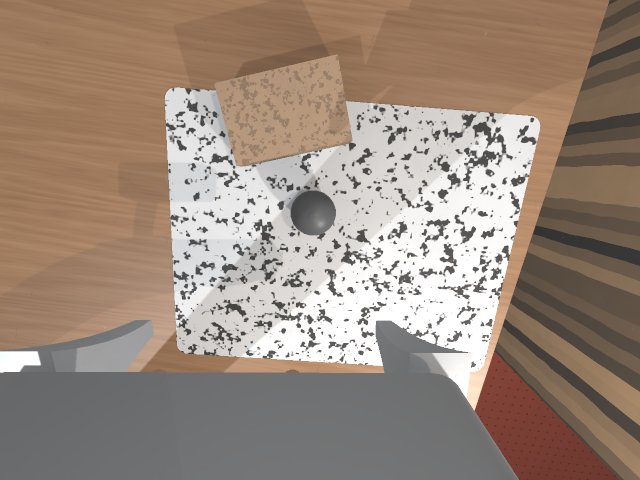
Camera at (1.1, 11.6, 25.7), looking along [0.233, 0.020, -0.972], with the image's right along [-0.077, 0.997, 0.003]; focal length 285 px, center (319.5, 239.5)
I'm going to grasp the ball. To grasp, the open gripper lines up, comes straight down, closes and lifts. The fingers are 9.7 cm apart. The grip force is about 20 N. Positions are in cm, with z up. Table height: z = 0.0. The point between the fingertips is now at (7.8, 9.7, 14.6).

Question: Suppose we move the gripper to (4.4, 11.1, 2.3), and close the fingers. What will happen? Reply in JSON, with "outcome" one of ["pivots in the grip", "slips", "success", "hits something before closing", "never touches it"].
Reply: {"outcome": "success"}

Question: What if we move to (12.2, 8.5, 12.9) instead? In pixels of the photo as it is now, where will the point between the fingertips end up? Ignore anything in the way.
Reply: (245, 383)

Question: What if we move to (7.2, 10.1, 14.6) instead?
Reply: (274, 315)

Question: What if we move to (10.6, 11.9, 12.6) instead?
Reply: (311, 358)

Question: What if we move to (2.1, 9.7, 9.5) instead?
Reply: (284, 186)

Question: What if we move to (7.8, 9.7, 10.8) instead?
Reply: (276, 292)

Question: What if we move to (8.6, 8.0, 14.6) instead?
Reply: (225, 339)

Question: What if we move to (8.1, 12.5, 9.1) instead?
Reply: (326, 287)
